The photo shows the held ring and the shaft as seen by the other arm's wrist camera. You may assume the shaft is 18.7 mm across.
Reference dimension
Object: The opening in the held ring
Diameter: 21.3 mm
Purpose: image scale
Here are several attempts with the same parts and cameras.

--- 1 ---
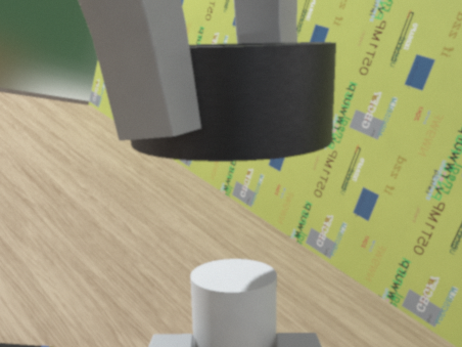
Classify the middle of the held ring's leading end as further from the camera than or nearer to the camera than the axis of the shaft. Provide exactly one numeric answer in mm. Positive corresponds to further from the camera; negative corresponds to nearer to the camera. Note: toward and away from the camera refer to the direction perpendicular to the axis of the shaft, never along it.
0
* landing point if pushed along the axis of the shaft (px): (233, 274)
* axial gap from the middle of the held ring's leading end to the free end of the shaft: 29 mm

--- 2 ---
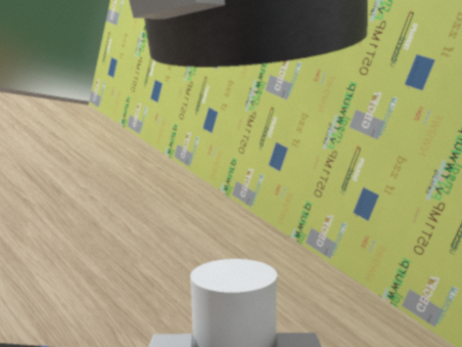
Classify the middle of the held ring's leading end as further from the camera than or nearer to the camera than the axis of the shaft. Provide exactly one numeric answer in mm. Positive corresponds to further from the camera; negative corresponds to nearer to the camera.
-3
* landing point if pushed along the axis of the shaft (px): (257, 278)
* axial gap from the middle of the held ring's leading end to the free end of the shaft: 47 mm

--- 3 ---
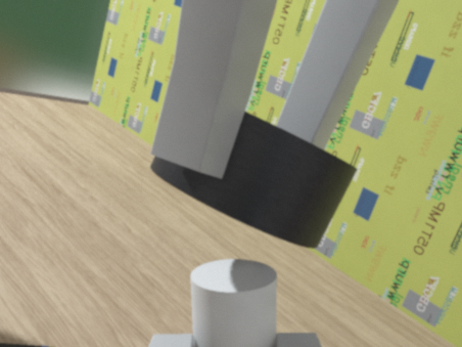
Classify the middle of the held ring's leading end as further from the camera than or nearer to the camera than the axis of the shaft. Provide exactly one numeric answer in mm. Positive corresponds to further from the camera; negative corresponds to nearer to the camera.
5
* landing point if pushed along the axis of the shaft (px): (235, 265)
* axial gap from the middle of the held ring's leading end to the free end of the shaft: 14 mm

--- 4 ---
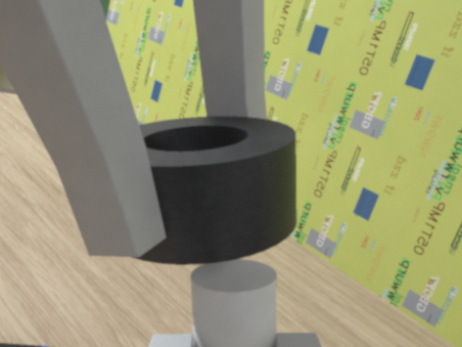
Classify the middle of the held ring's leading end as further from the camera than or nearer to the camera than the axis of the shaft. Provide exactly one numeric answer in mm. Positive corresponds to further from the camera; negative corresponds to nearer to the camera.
0
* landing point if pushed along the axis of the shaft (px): (203, 275)
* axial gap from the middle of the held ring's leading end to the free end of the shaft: 12 mm

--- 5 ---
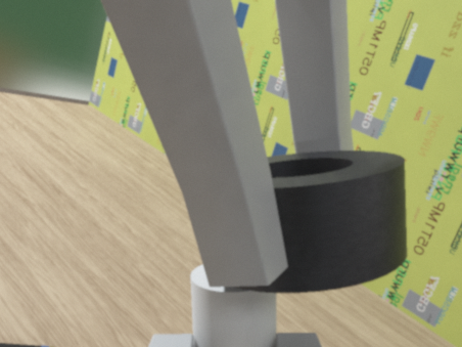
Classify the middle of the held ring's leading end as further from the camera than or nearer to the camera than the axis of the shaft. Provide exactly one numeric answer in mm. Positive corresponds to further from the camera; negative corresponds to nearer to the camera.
-6
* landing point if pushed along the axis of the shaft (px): (303, 286)
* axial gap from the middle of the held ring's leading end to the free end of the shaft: 6 mm

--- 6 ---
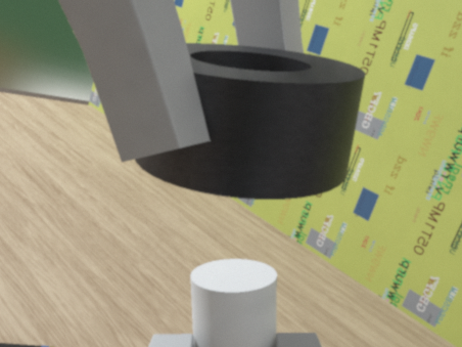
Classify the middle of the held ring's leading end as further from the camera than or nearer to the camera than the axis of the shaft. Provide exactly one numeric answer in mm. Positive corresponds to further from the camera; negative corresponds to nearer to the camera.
-8
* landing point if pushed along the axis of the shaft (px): (241, 289)
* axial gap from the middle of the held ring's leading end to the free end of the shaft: 26 mm

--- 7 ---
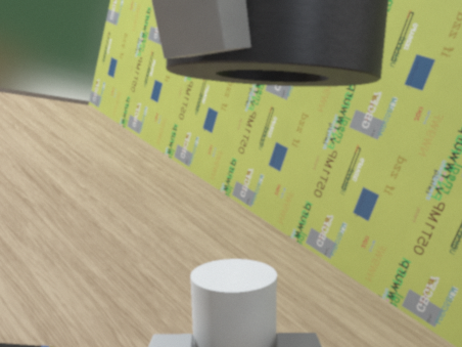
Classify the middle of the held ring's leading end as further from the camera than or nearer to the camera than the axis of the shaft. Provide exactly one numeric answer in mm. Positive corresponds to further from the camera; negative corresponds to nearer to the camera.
-3
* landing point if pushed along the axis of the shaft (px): (270, 279)
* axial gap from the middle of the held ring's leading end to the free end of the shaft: 41 mm

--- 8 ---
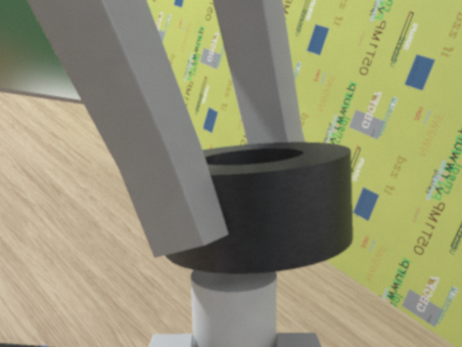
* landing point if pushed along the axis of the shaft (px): (257, 274)
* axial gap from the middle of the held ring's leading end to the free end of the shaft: 7 mm
